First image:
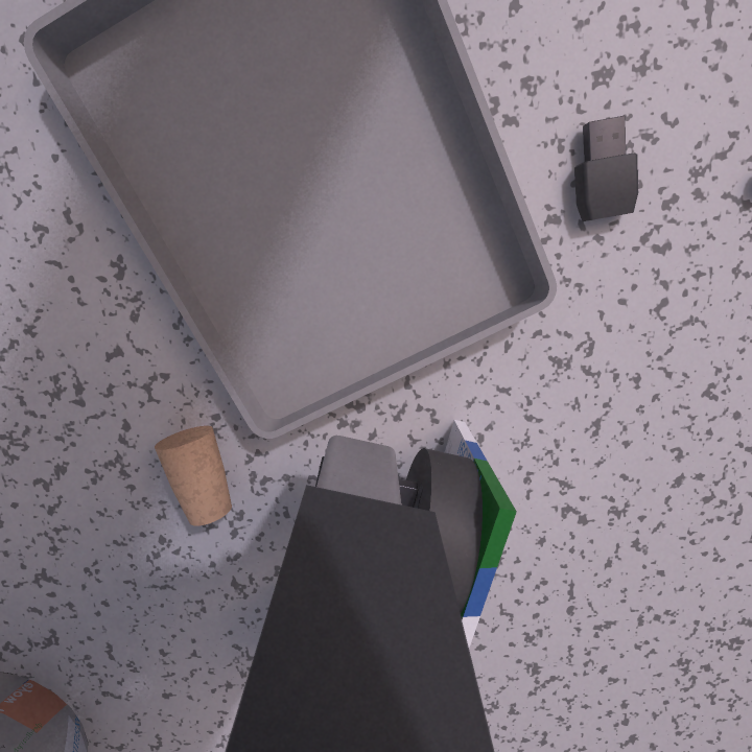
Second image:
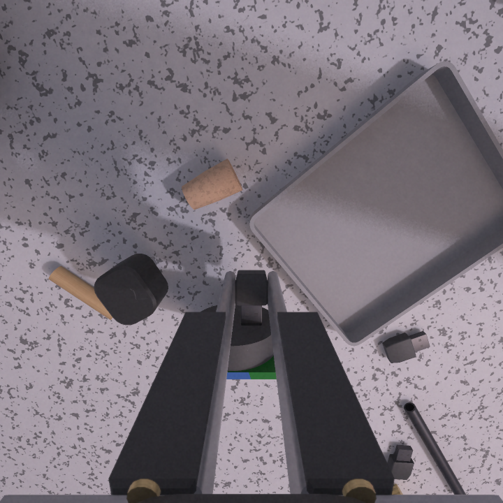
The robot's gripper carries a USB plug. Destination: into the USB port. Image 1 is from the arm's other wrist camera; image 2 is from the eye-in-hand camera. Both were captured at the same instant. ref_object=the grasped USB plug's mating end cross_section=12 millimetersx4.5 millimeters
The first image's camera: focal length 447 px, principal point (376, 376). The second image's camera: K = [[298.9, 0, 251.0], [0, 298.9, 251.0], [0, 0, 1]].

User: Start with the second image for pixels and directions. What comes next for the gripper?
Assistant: It's lined up and straight, so push it straight in.

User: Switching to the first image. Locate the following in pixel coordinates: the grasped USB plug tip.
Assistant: (413, 502)

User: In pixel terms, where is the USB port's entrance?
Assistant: (417, 503)

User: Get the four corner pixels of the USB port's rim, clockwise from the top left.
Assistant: (421, 482), (423, 489), (412, 524), (411, 516)

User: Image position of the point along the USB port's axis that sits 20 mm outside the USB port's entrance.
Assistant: (354, 490)

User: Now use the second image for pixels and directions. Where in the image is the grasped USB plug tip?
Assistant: (251, 321)

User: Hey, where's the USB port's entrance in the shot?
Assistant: (251, 323)

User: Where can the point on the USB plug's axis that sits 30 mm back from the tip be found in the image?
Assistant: (251, 273)

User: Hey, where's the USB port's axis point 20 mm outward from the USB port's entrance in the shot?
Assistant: (251, 291)

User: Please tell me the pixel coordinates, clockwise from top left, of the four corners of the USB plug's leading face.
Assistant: (241, 319), (261, 319), (261, 323), (241, 323)

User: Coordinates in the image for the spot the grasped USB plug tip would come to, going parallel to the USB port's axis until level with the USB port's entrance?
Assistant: (251, 323)

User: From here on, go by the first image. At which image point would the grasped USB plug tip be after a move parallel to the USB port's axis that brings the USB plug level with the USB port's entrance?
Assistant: (417, 503)
